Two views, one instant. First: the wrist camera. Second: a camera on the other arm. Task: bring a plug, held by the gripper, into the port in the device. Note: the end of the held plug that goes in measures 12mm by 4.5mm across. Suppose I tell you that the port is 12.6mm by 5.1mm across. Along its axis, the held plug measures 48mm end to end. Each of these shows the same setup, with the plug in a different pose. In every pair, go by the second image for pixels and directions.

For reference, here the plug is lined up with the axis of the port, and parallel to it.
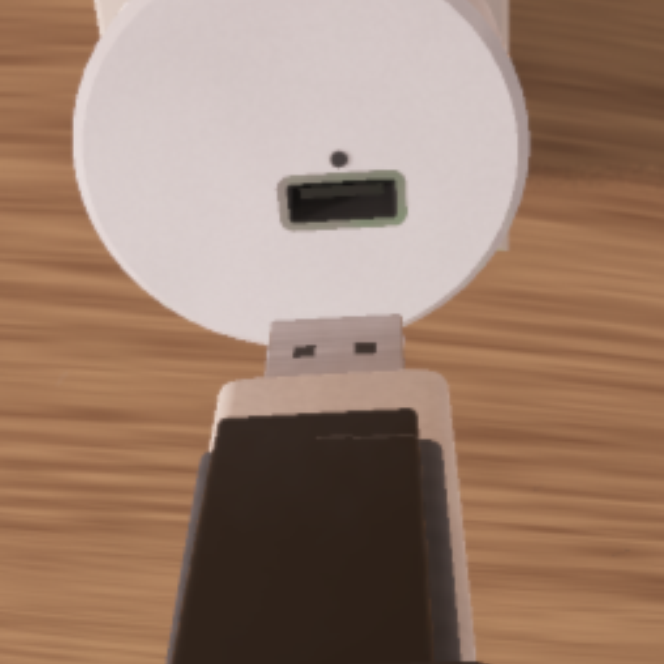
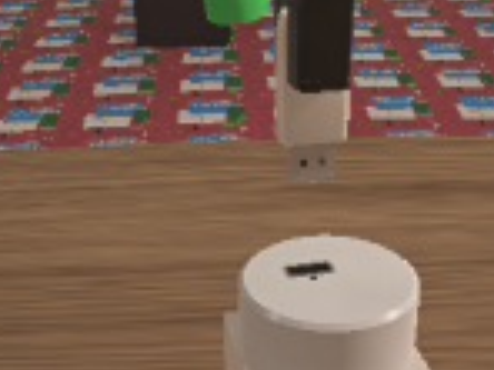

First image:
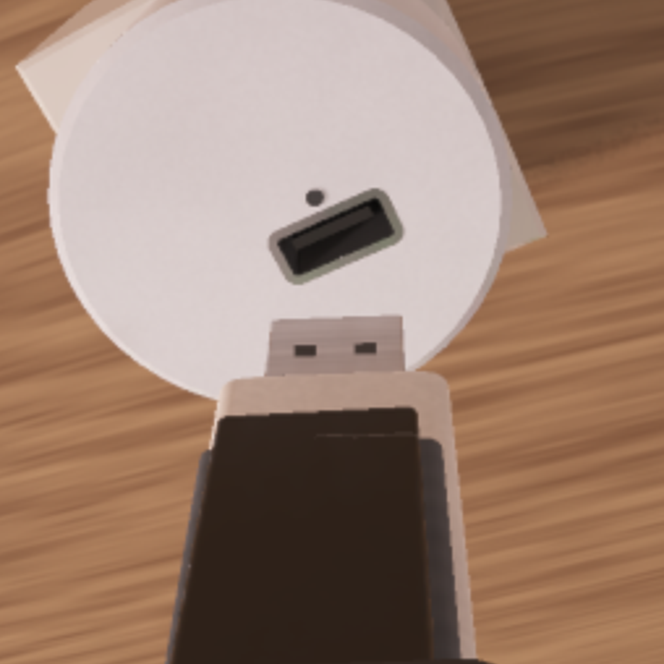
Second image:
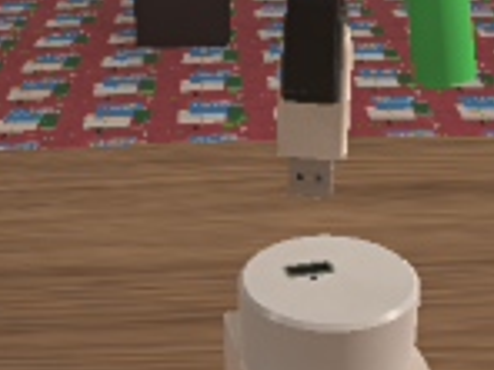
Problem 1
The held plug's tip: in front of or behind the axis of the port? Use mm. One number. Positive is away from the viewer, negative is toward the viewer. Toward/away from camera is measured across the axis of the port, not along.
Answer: 0
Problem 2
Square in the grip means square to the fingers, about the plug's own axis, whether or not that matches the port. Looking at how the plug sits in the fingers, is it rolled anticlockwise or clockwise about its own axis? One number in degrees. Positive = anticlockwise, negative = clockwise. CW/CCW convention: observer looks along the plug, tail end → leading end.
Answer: -1
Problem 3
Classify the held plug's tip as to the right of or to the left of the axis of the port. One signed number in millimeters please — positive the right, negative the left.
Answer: 0
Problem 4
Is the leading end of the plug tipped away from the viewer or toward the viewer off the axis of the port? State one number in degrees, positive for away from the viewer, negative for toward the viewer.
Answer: -5
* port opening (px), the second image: (309, 269)
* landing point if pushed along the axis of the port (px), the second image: (308, 269)
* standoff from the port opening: 24 mm

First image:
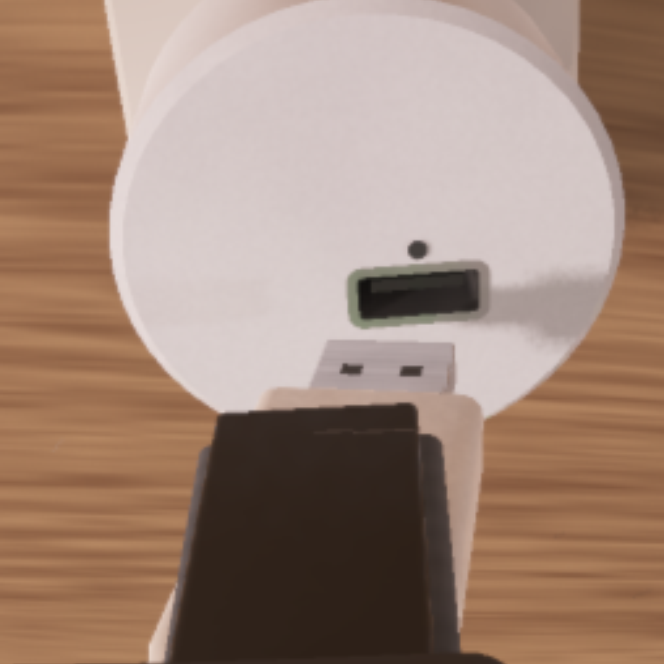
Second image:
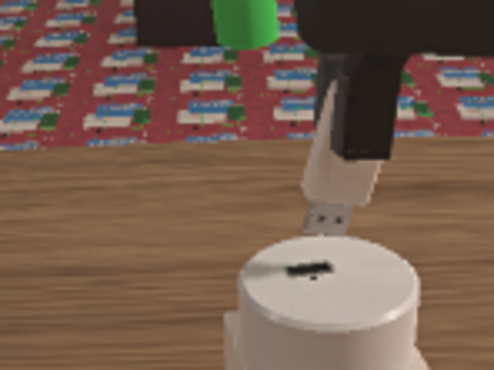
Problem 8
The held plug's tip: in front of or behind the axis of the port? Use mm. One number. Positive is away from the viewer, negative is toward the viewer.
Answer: 1
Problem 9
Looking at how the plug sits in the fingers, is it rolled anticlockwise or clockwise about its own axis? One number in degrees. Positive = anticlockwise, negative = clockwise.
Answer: 0
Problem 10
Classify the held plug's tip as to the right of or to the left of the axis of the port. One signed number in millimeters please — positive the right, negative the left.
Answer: 4
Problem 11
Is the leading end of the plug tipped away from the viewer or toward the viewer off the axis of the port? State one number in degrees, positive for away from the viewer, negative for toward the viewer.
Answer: 1
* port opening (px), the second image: (309, 269)
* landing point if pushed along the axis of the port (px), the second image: (322, 268)
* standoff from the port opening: 12 mm

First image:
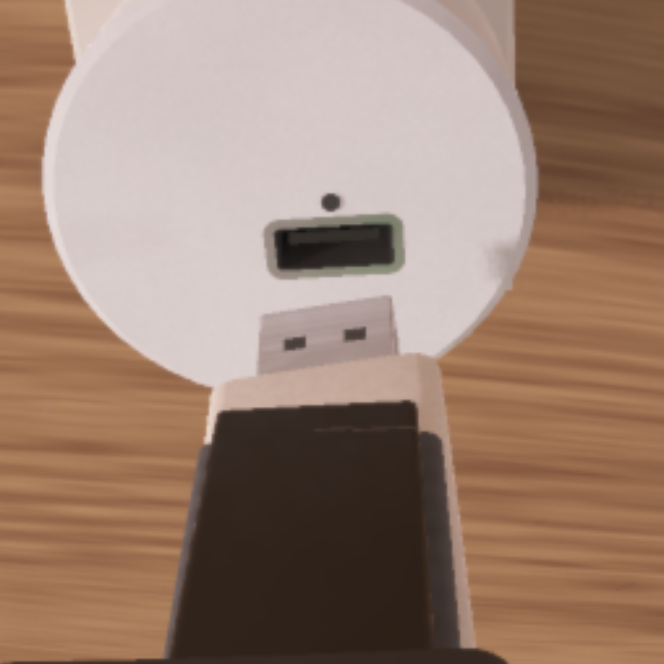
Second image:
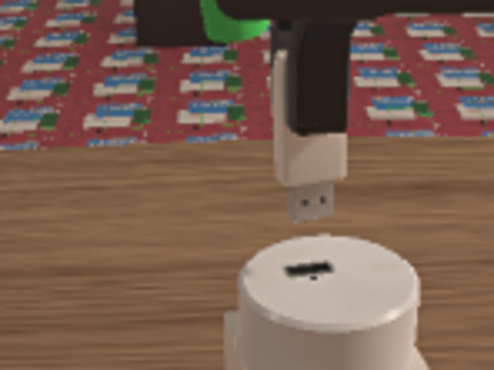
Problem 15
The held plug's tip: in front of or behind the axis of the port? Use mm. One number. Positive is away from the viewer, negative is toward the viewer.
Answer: -1
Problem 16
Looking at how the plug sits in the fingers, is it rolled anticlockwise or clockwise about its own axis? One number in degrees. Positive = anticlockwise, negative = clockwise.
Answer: 6
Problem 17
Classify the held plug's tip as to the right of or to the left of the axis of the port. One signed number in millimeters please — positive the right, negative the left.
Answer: 0
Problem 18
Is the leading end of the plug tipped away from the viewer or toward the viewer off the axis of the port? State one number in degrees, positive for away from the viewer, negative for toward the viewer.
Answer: -2
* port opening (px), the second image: (309, 269)
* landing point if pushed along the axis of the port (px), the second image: (310, 271)
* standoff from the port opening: 18 mm
